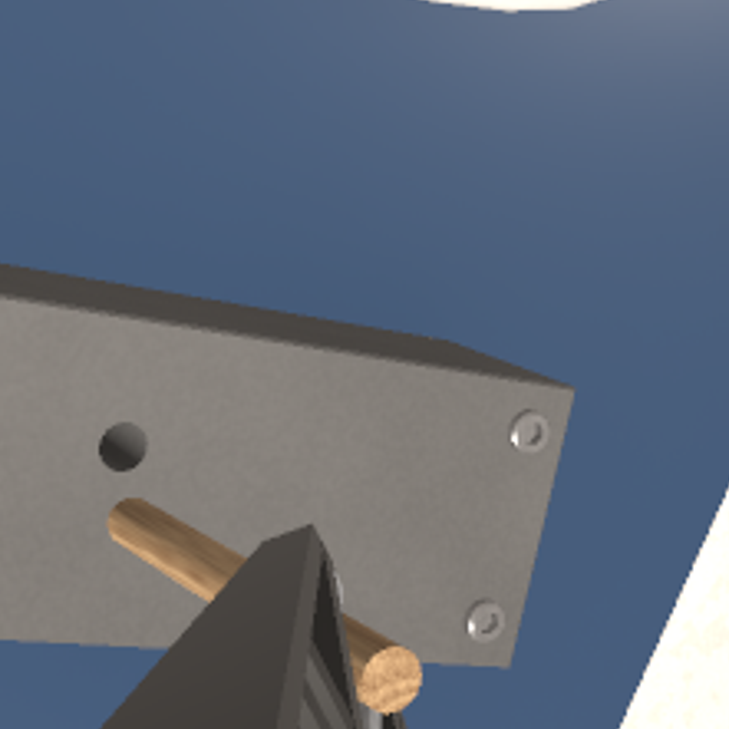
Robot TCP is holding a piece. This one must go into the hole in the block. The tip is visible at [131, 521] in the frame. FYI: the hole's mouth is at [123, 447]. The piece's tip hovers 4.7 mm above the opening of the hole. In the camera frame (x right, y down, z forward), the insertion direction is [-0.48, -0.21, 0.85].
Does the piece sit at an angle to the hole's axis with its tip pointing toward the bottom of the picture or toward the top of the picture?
down

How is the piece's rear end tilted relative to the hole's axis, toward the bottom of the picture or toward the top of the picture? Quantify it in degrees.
3.9° up

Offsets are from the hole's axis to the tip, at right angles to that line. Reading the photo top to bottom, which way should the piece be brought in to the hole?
Toward the top

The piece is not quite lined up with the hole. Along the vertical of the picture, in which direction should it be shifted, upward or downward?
Upward

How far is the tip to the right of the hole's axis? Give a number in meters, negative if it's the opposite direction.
-0.0012

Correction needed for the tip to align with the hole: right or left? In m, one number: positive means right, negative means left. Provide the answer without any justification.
0.0012
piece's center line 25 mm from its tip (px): [238, 587]
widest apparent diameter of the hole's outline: 51 px
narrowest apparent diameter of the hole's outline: 46 px
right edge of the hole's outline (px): [147, 443]
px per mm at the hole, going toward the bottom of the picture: 10.1
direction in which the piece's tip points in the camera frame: [-0.48, -0.14, 0.86]
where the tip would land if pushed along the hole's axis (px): [114, 508]
